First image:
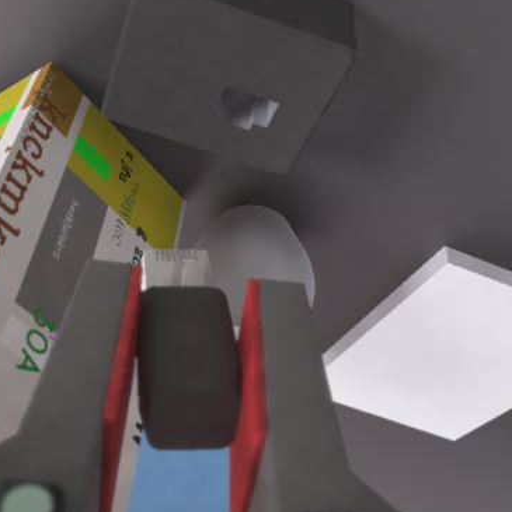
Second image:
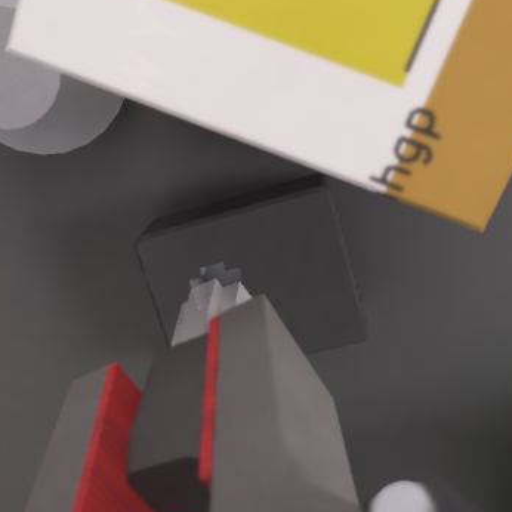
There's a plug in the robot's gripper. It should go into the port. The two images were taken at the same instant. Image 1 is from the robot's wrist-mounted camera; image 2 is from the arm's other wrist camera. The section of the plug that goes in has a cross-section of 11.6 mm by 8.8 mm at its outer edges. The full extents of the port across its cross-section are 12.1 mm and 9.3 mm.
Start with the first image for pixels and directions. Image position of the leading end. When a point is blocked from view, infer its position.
(173, 263)
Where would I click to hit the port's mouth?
(246, 107)
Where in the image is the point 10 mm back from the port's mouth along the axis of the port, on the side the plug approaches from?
(242, 137)
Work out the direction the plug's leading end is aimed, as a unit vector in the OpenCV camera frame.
[-0.09, -0.51, 0.86]
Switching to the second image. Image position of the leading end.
(220, 305)
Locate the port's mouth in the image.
(218, 288)
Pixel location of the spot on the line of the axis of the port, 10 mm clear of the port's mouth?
(213, 302)
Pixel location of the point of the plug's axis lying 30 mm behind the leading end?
(191, 444)
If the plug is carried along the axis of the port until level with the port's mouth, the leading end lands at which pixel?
(240, 245)
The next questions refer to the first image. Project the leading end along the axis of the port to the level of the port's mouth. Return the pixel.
(200, 123)
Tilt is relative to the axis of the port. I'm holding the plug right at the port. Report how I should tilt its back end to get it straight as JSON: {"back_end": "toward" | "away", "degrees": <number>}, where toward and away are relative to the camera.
{"back_end": "away", "degrees": 17}
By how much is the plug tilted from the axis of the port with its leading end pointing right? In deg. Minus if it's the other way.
-11
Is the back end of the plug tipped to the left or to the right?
right
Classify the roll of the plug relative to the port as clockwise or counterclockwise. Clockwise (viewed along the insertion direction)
Counterclockwise
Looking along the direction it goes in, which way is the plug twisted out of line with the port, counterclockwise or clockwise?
It's twisted 12° counterclockwise out of line.
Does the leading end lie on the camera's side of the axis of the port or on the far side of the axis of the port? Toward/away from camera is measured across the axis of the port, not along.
Far side
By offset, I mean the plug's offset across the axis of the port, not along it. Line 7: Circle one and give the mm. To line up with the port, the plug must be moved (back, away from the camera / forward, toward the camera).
Forward, toward the camera, 6.6 mm
